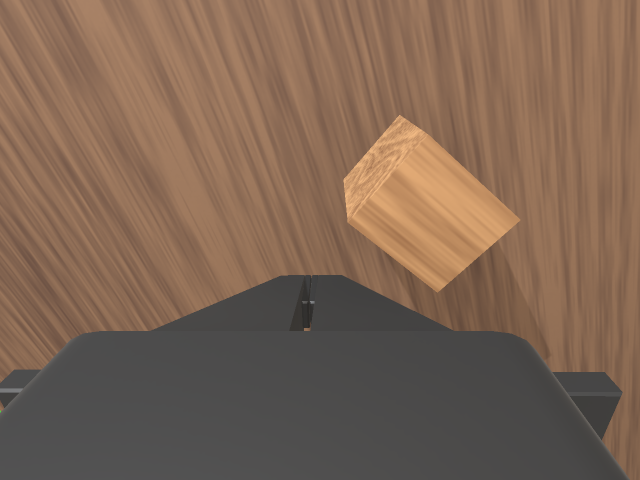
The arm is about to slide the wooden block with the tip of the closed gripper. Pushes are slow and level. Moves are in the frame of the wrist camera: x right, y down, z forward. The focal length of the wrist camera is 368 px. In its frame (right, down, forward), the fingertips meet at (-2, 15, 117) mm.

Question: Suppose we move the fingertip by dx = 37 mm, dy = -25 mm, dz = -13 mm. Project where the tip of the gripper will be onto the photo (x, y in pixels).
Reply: (442, 206)

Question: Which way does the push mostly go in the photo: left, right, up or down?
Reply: right

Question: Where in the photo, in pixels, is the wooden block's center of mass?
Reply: (416, 196)

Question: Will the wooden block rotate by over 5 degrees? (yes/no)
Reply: yes
